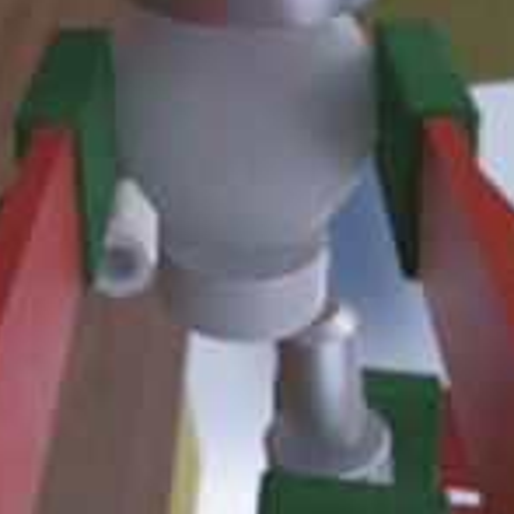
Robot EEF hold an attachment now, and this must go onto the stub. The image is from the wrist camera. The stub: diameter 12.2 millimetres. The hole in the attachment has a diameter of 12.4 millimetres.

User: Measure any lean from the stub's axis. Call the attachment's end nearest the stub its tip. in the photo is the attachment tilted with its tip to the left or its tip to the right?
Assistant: left
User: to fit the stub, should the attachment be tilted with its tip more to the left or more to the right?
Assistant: right
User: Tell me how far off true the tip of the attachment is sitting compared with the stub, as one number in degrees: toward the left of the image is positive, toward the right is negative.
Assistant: 7°
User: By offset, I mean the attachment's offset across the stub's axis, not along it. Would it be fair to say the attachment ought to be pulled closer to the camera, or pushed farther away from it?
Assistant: pushed
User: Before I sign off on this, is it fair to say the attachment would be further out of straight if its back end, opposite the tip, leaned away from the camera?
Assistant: No
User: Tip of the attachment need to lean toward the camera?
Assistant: Yes
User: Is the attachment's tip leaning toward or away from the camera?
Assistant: It's leaning away from the camera.
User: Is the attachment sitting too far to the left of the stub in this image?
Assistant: Yes
